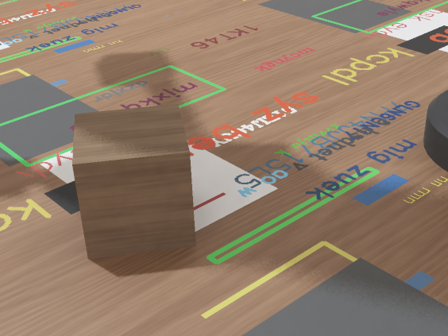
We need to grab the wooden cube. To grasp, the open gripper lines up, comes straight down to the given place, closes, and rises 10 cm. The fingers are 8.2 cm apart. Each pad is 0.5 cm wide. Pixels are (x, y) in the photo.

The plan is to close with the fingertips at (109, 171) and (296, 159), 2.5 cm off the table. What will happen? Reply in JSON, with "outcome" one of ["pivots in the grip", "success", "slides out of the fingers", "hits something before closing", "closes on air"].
{"outcome": "hits something before closing"}
